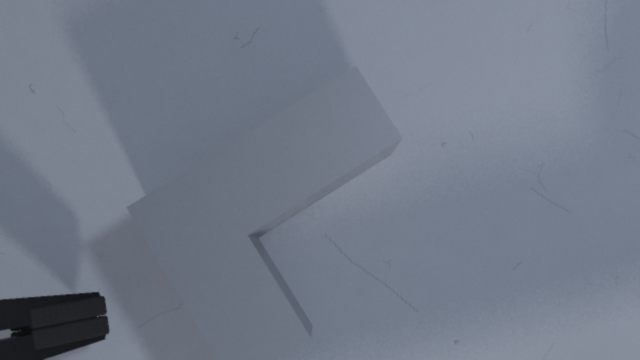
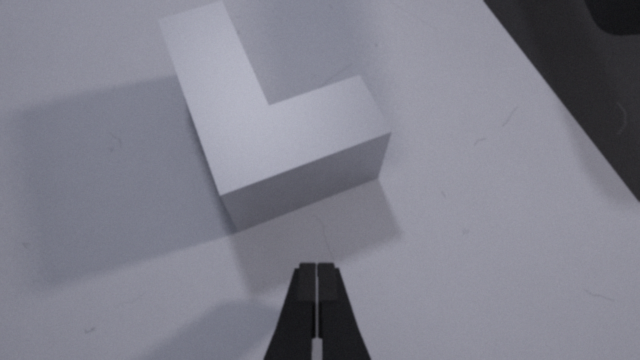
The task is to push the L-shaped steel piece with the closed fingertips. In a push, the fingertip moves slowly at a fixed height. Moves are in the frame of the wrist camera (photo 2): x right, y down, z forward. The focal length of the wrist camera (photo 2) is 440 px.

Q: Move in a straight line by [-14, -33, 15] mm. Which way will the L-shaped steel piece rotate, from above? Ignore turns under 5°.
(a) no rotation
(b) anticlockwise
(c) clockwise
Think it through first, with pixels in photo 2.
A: The push goes from [316, 279] to [277, 176].
In photo 2, it goes mostly up.
The center of mass is at [259, 124]. Projected to the push's height, it's at [261, 133].
The push's line passes through the center of mass.
Pushing up, through the center of mass, slides it with almost no turn.
Answer: a
